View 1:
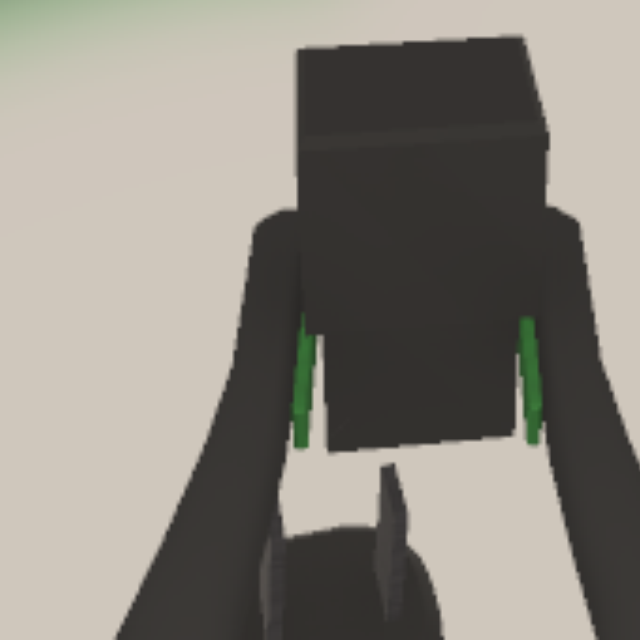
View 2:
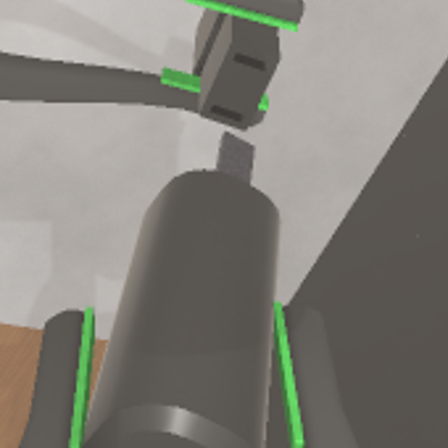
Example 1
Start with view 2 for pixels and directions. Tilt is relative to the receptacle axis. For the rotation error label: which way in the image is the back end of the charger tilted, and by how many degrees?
Left, 6°
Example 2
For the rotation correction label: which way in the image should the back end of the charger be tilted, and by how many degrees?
Right, 6°
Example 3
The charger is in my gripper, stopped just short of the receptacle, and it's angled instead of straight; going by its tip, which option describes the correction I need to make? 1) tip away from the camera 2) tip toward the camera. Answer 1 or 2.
1
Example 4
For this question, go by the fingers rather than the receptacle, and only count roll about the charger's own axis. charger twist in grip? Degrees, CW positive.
+30°
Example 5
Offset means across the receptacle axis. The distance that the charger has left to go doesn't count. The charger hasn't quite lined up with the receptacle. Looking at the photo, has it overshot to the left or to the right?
It has overshot to the left.
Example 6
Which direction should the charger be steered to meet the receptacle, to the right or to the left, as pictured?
It should be steered to the right.
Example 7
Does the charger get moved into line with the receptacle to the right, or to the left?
right
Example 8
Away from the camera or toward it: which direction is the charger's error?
Away from the camera.
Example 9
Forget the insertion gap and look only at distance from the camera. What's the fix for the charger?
Move it toward the camera.
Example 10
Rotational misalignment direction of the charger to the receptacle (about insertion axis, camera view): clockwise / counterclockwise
clockwise
